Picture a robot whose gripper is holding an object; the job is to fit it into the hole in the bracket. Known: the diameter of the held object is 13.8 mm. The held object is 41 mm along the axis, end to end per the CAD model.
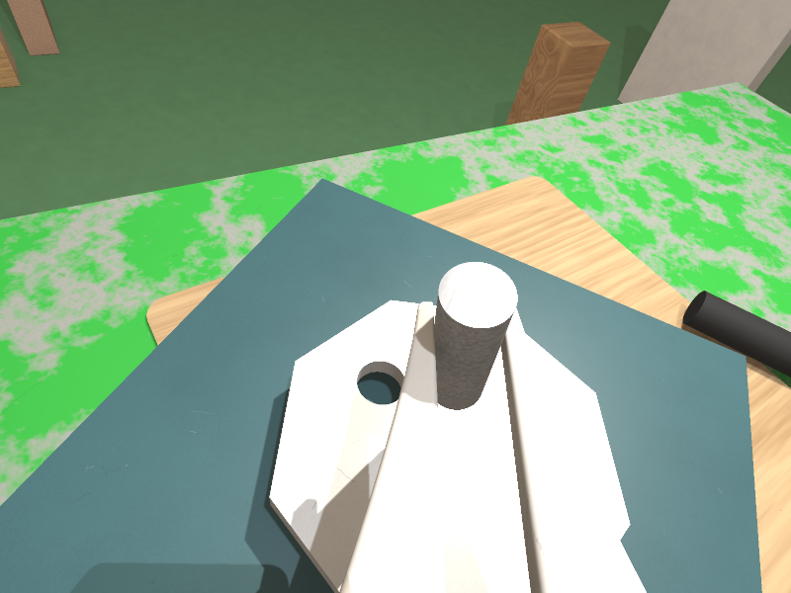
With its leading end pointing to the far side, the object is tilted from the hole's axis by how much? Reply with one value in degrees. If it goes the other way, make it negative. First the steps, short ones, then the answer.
Leading end at (455, 382)
30 mm back along its center line: (470, 323)
If it were straight, that would be at (492, 308)
The difference has a component of 19.7 px to the near side
At about 3.83 px/mm, that's 19.7 / 3.83 = 5.1 mm
Its top leans asin(5.1 / 30) = 10° that way, so its leading end points to the far side
Answer: 10
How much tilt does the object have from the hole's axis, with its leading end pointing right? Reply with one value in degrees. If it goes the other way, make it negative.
6
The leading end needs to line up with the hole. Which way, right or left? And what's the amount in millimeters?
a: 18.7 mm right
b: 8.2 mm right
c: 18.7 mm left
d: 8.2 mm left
c
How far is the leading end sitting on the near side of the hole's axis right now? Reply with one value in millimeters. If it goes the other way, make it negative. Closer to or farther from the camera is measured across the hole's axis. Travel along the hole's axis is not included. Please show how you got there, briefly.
Leading end at (455, 382), hole at (381, 382)
Gap along the axis ≈ 26.9 mm
Pushed straight in, it lands at (432, 429)
Its miss has a component of 25.2 px to the near side
Scale that way ≈ 3.04 px/mm
Offset = 25.2 / 3.04 = 8.3 mm
Answer: 8.3
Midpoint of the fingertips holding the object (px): (465, 306)
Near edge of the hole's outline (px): (372, 402)
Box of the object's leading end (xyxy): [427, 357, 483, 410]
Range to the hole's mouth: 15.0 cm
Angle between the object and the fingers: 90 degrees
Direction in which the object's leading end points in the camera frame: [0.00, 0.54, 0.84]
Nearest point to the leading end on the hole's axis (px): (395, 331)
